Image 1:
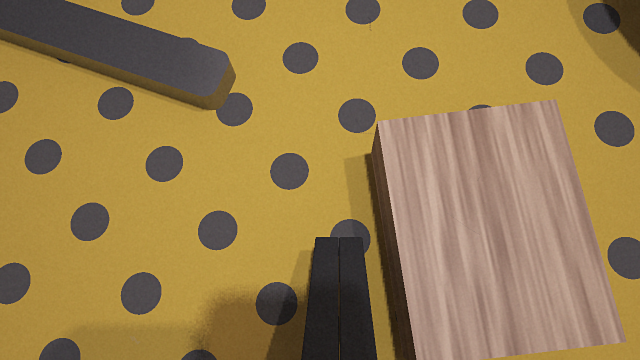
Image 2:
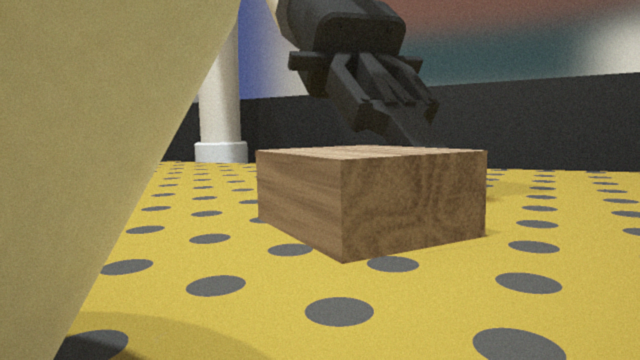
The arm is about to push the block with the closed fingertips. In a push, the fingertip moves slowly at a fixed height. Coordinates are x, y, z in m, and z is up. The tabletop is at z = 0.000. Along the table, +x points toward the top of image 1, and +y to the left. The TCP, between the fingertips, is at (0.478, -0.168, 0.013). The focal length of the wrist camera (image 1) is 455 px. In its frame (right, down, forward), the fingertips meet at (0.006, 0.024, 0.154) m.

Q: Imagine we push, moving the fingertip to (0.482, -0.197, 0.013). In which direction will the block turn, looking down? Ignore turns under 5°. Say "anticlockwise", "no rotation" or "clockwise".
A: no rotation

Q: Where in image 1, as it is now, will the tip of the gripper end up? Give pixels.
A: (424, 240)

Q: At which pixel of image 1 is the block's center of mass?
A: (477, 231)
